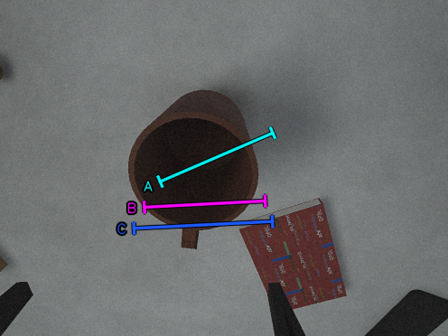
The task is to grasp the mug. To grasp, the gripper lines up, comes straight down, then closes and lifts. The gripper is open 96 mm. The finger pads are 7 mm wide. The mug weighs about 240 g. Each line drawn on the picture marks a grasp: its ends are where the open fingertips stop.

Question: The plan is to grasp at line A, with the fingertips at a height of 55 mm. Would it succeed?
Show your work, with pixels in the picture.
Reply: Open fingertips: (160, 181) and (272, 132)
Way in: clear.
The fingers overlap it by 46 mm from their tips.
Width at the pads: 76 mm
Once gripped, the pads press on it about 10° from head-on.
Weight: about 240 g
Center of mass: (200, 154), 4 mm horizontally from the middle of where it's gripped
The pads can hold that.
Answer: Yes.
